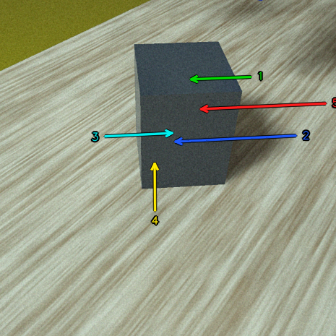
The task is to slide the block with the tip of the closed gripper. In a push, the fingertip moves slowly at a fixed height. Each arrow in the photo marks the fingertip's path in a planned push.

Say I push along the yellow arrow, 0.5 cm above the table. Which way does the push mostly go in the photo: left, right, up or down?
up

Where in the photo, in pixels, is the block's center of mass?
[180, 115]

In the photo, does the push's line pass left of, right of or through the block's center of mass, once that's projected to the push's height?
Left of it

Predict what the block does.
It slides, and turns clockwise by about 25° (seen from above).
